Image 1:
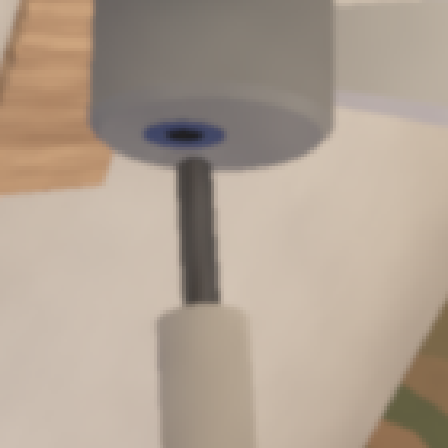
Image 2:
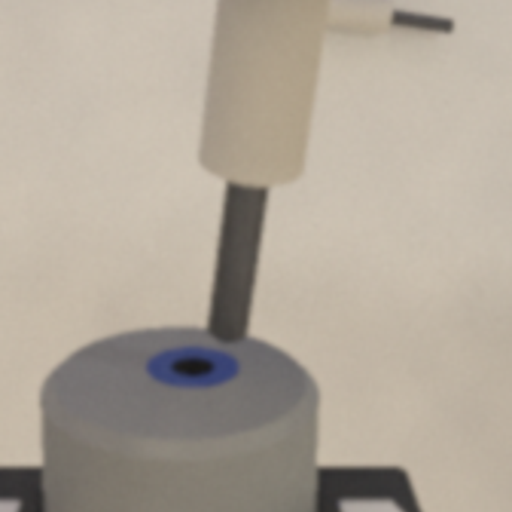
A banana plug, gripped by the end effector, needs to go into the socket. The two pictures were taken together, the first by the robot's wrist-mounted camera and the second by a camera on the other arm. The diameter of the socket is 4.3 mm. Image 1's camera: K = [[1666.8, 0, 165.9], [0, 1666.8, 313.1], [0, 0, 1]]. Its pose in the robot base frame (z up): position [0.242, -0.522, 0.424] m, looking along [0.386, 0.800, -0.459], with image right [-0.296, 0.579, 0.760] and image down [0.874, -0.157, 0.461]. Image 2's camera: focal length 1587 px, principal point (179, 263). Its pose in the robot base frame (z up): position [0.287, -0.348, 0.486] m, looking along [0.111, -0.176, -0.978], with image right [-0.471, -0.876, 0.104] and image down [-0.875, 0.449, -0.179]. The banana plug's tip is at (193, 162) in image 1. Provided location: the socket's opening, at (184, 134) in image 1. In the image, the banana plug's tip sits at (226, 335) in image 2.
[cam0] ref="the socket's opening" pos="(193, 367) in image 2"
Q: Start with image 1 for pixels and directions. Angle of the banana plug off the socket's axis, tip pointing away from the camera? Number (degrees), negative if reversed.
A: 8

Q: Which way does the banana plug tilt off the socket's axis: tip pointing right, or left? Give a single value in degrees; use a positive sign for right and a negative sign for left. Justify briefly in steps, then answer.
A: Tip at (193, 162)
20 mm back along its center line: (203, 339)
If it were straight, that would be at (189, 346)
The difference has a component of 13.1 px right
At about 9.75 px/mm, that's 13.1 / 9.75 = 1.3 mm
Its tail end leans asin(1.3 / 20) = 4° that way, so its tip points left
Answer: -4

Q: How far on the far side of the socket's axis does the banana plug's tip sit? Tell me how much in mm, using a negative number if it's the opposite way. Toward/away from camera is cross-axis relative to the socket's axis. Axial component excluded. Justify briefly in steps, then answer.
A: Image 1: tip at (193, 162), socket at (184, 134)
Image 2: tip at (226, 335), socket at (193, 367)
Let g be the gap along the axis, d the offset away from image 1's camera, and s the offset to the right in image 1
s ≈ 1.1 mm
In image 1 it looks 2.9 mm out along the axis: 0.94 g + 0.33 d = 2.9
In image 2 it looks 3.2 mm across the axis (right is positive): -0.96 d - 0.27 s = 3.2
Solving: g = 4.4 mm, d = -3.6 mm
Answer: -3.6
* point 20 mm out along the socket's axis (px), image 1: (180, 313)
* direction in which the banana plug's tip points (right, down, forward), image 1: [-0.04, -0.93, 0.35]
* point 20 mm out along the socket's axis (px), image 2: (193, 171)
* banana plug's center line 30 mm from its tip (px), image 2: (268, 36)
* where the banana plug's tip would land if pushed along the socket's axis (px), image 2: (225, 376)
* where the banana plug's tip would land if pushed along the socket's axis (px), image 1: (194, 123)

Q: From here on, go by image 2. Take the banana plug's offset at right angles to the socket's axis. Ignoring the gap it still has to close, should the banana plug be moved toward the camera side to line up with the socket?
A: No

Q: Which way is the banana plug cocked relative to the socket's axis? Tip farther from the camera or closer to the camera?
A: farther

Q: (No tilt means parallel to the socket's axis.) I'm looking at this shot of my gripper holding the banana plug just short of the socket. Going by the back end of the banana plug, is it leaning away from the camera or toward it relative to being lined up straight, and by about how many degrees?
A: Toward the camera, 6°
